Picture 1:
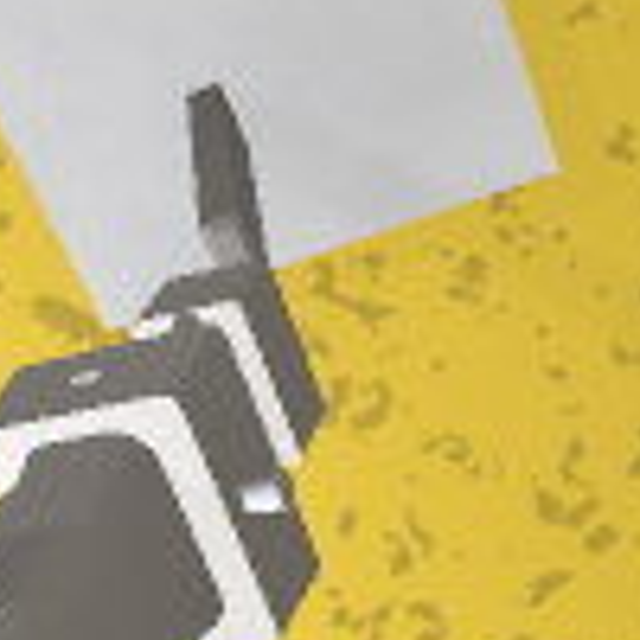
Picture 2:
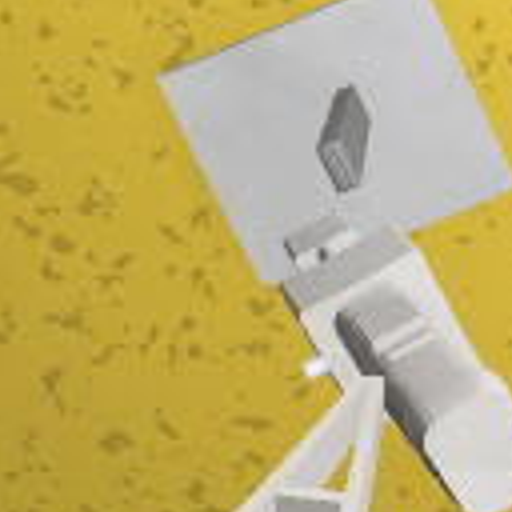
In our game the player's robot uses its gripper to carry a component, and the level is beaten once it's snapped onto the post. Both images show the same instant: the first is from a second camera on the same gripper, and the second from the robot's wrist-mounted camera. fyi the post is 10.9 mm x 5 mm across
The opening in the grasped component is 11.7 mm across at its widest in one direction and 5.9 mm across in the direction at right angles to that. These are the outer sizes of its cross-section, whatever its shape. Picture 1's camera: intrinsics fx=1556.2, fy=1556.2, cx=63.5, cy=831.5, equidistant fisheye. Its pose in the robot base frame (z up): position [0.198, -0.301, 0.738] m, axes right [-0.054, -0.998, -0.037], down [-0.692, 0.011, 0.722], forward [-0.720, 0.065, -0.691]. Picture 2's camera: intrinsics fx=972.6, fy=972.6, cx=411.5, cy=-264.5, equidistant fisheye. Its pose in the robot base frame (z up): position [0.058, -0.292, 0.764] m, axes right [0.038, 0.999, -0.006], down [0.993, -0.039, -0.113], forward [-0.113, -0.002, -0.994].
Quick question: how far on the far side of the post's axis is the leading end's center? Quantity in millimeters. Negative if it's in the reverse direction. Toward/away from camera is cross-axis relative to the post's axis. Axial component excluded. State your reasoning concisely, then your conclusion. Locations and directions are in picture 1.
Picture 1: leading end at (247, 345), post at (237, 263)
Picture 2: leading end at (330, 263), post at (337, 168)
Let g be the gap along the axis, d the offset away from picture 1's camera, and s the offset to the right in picture 1
s ≈ -0.1 mm
In picture 1 it looks 7.8 mm out along the axis: 0.43 g + 0.9 d = 7.8
In picture 2 it looks 16.4 mm out along the axis: 0.34 g - 0.87 d + 0.37 s = 16.4
Solving: g = 31.7 mm, d = -6.5 mm
So: -6.5
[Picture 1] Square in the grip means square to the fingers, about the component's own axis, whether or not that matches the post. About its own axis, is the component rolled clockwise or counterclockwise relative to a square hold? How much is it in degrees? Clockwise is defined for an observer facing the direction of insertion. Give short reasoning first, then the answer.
Across its leading end, its midline runs from (214, 267) to (278, 420)
Square in the fingers, that would run from (255, 268) to (238, 418)
So it's rolled about 28° counterclockwise
So: counterclockwise, 28°
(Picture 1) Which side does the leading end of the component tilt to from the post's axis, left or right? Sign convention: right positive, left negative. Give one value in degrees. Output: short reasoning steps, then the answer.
Leading end at (247, 345)
30 mm back along its center line: (134, 523)
If it were straight, that would be at (269, 528)
The difference has a component of 134.2 px left
At about 12.78 px/mm, that's 134.2 / 12.78 = 10.5 mm
Its tail end leans asin(10.5 / 30) = 20° that way, so its leading end points right
So: 20
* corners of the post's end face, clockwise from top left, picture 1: (205, 234), (236, 222), (268, 292), (237, 303)
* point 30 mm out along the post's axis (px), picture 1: (254, 395)
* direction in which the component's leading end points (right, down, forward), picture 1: [0.38, -0.70, 0.61]
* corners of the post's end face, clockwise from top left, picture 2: (318, 151), (336, 144), (356, 185), (339, 192)
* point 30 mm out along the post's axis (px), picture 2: (323, 224)
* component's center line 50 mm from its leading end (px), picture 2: (440, 400)
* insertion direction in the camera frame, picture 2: [0.01, 0.11, 0.99]
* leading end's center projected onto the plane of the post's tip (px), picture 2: (343, 198)
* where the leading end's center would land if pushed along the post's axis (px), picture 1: (229, 211)
